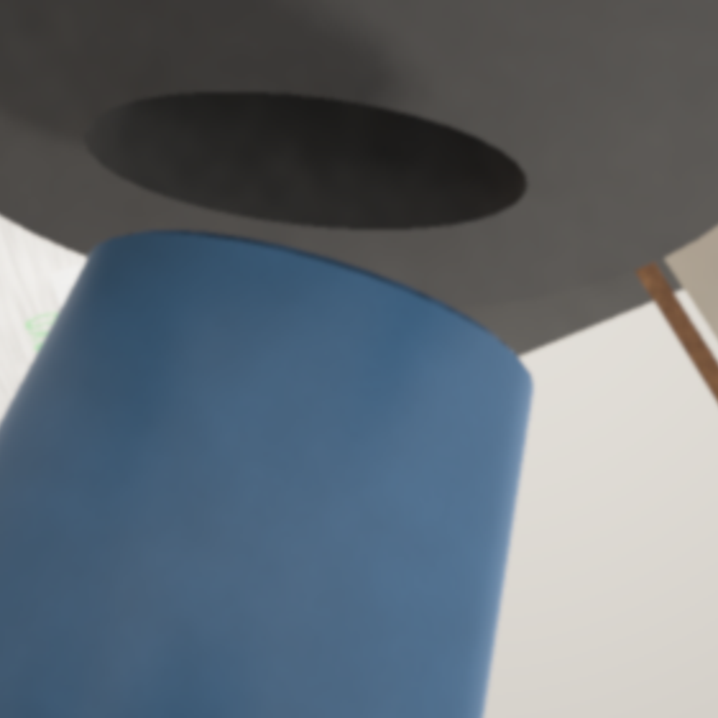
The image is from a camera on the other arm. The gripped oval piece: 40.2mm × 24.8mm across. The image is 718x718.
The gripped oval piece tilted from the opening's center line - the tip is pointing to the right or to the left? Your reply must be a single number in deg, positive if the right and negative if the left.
+12
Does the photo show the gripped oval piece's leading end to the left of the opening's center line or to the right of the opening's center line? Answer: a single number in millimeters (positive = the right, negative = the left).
+1.3
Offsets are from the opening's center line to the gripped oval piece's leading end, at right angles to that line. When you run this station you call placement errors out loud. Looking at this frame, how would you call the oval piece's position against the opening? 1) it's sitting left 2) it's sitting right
2
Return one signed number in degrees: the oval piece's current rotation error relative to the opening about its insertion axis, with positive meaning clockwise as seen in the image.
-3
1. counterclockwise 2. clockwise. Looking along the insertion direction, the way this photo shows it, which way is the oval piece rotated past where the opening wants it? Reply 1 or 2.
1
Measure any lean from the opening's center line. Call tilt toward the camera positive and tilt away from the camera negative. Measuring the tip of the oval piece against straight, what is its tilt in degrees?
-8°
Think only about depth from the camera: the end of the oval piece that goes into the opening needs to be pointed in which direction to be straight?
Toward the camera
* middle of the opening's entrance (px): (313, 170)
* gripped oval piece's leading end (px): (314, 318)
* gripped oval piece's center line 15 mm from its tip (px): (257, 489)
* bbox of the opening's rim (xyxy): [85, 91, 527, 229]
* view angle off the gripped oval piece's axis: 65°
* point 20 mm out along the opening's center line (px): (292, 380)
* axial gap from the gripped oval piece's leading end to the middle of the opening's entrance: 14.4 mm
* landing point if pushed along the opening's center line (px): (327, 172)
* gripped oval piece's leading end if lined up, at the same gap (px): (298, 316)
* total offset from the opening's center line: 1.4 mm
